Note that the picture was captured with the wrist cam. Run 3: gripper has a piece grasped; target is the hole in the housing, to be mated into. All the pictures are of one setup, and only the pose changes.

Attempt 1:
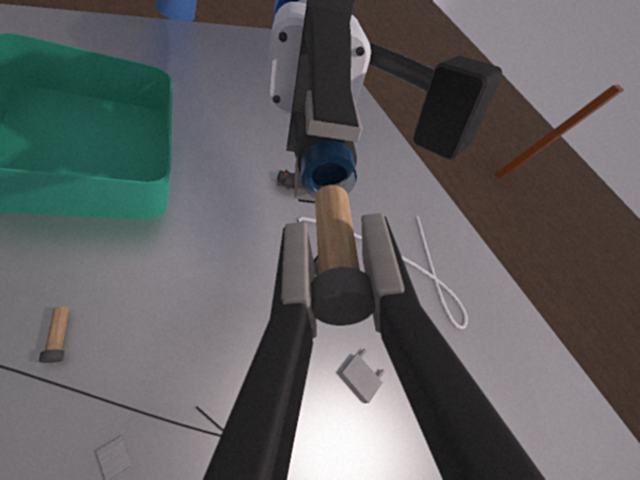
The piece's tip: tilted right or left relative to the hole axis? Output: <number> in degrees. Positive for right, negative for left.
0.0

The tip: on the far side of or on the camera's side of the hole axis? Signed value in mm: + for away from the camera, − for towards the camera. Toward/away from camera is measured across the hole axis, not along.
0.0
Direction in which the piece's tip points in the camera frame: [-0.02, -0.70, 0.71]

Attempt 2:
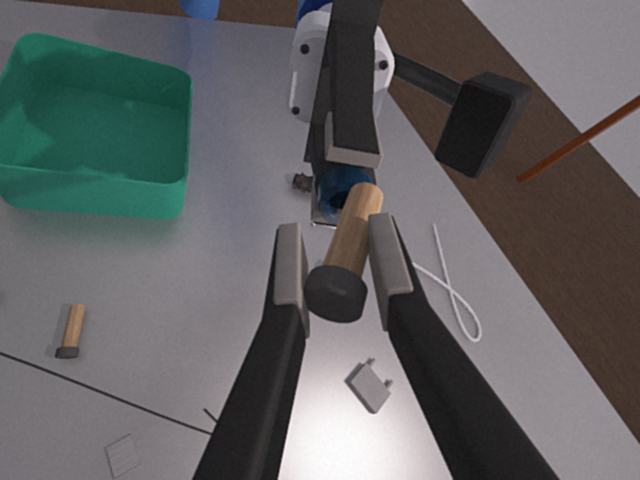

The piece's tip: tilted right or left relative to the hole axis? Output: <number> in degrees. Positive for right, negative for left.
+16.7

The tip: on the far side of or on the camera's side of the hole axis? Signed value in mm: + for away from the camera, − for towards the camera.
-5.6
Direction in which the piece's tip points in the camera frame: [0.32, -0.71, 0.63]

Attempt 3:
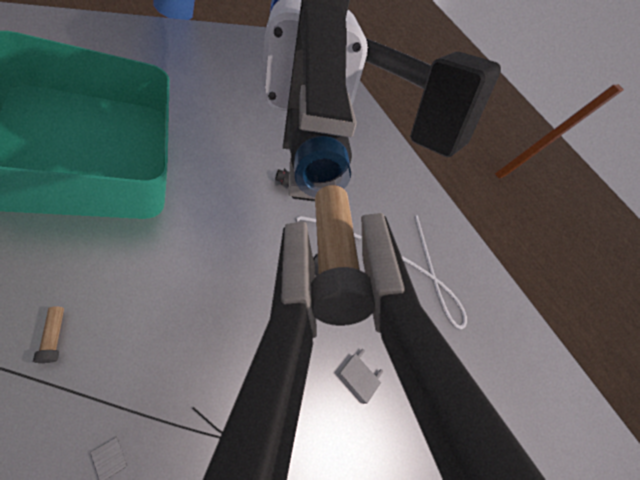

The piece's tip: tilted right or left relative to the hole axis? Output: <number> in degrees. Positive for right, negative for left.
0.0

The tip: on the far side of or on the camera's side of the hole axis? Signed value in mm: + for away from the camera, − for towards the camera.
+2.8
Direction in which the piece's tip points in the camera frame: [-0.02, -0.70, 0.71]

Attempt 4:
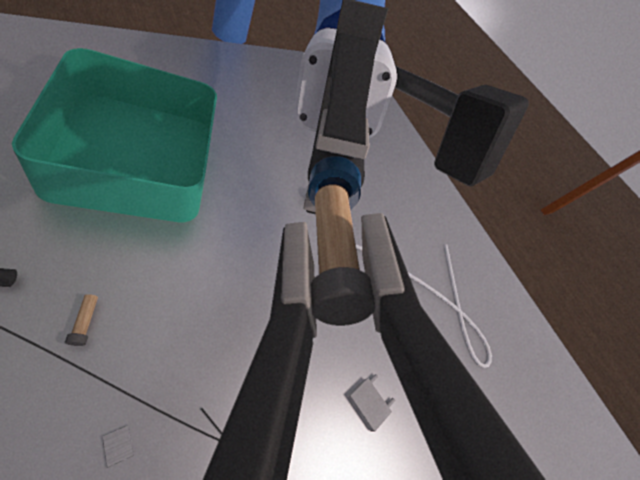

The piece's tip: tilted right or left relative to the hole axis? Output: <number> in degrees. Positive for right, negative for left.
-7.9

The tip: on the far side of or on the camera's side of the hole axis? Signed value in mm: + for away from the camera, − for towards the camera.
-5.7
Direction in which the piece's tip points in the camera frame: [-0.02, -0.70, 0.71]
